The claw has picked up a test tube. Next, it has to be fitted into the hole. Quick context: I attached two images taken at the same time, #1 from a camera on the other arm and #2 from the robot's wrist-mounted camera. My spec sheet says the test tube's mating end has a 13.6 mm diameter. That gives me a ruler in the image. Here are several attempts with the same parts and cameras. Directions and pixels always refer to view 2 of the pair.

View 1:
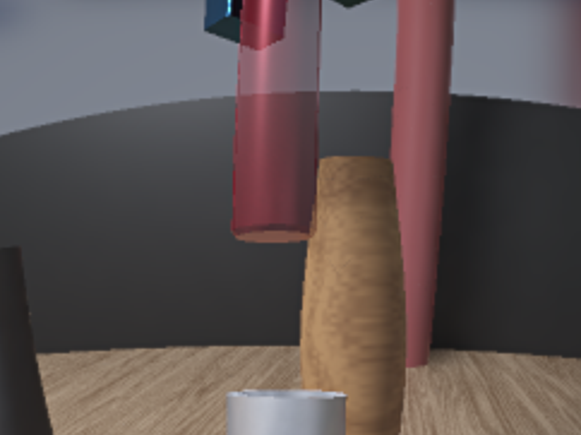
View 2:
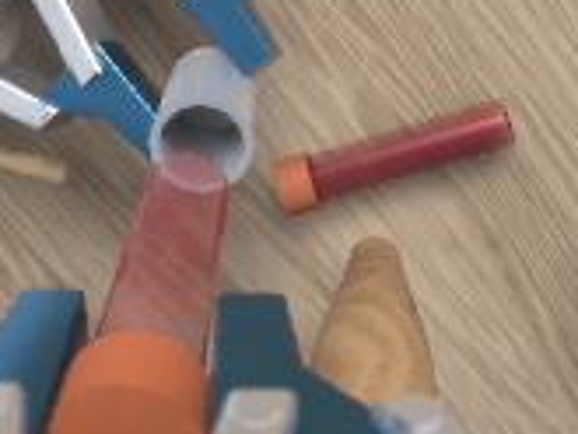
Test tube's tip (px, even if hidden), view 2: [189, 187]
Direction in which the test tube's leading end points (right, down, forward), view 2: [0.03, -0.50, 0.87]

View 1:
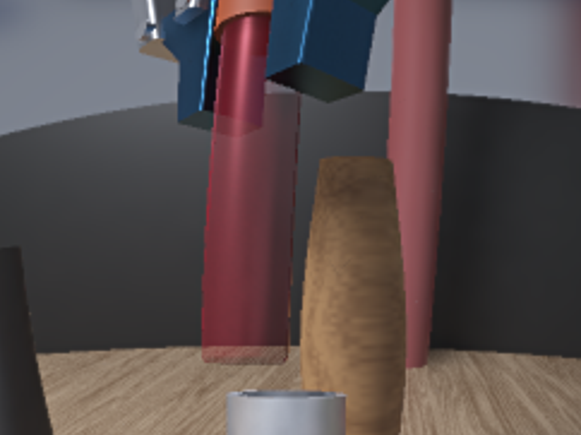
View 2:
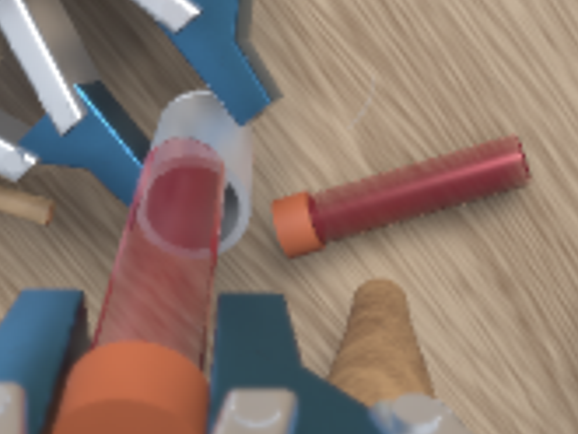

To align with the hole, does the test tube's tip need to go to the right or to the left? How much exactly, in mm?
2.4 mm right
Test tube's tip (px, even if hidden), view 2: [184, 173]
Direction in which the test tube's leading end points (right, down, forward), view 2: [0.02, -0.55, 0.83]

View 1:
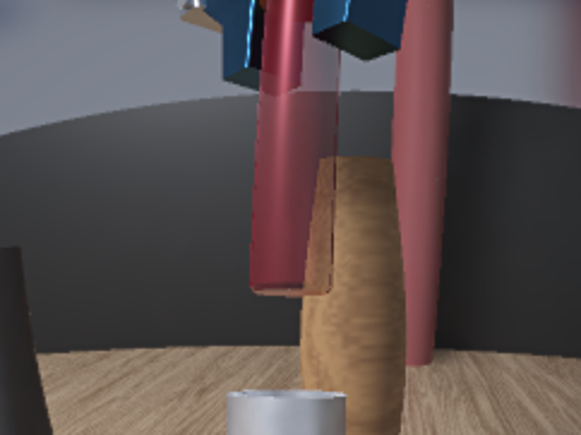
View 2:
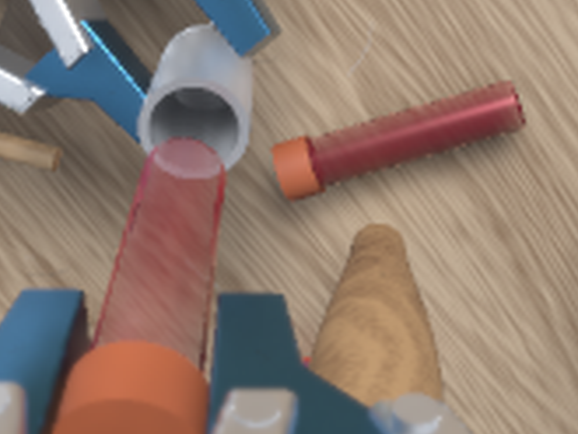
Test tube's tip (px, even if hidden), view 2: [184, 173]
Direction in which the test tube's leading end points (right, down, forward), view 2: [0.02, -0.55, 0.83]

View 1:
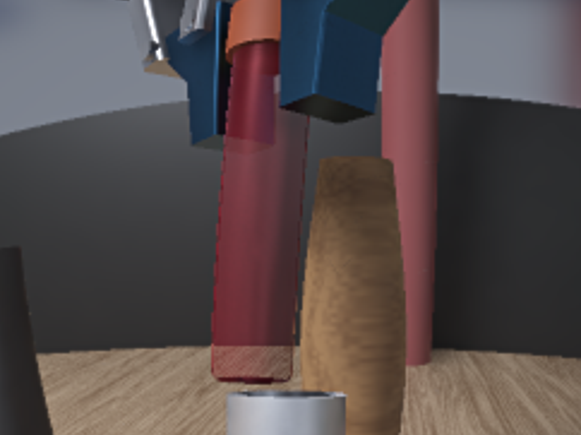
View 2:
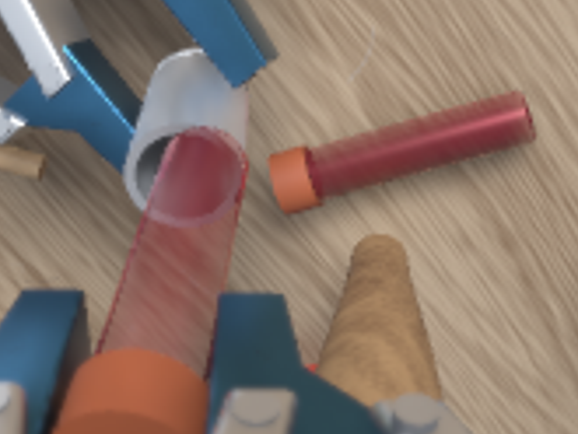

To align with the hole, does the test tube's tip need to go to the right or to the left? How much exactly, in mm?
3.3 mm left
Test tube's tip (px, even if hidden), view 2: [206, 161]
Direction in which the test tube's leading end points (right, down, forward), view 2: [0.08, -0.59, 0.80]

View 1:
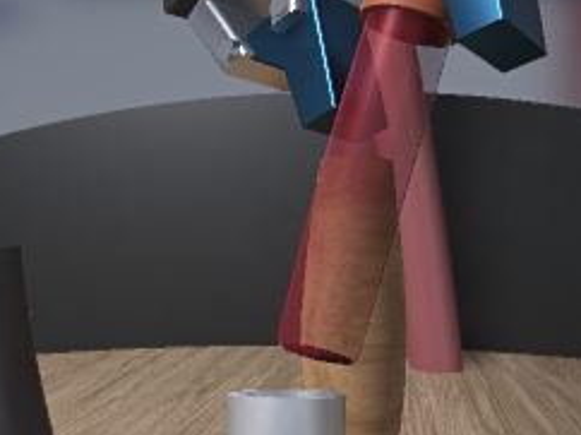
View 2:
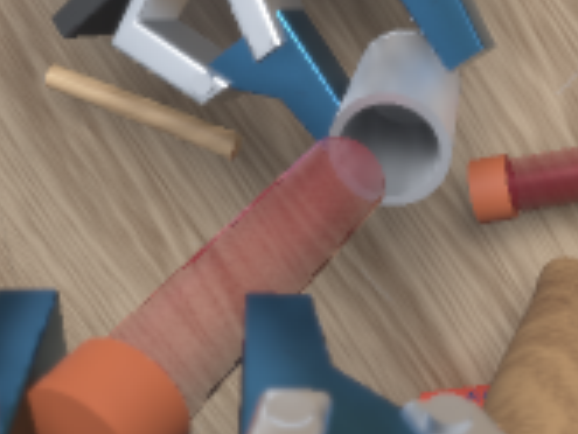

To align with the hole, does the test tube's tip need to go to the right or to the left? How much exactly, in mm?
5.1 mm right
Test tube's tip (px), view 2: [347, 174]
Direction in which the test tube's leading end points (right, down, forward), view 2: [0.50, -0.53, 0.68]
